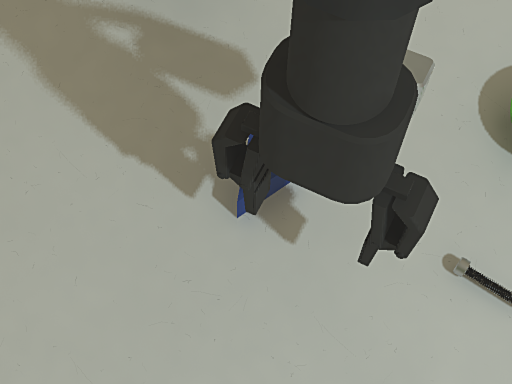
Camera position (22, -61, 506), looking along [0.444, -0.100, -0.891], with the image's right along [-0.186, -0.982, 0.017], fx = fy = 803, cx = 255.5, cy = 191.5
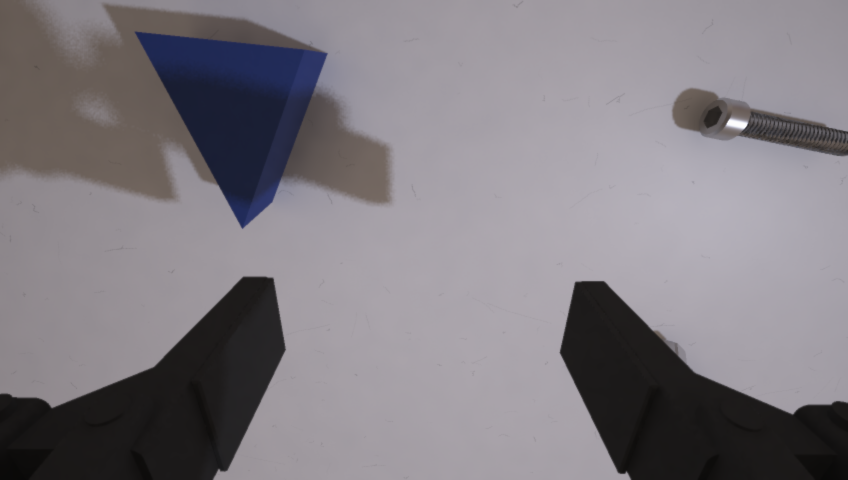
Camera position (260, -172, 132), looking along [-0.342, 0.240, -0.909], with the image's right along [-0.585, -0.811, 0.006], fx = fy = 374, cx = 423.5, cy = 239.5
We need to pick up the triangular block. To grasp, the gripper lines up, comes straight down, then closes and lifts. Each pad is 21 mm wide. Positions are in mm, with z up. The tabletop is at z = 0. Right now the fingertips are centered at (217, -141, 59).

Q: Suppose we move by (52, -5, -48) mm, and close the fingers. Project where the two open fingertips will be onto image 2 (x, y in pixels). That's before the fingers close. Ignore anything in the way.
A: (222, 97) and (447, 102)

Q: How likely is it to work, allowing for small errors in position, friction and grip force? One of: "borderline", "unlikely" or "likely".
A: unlikely
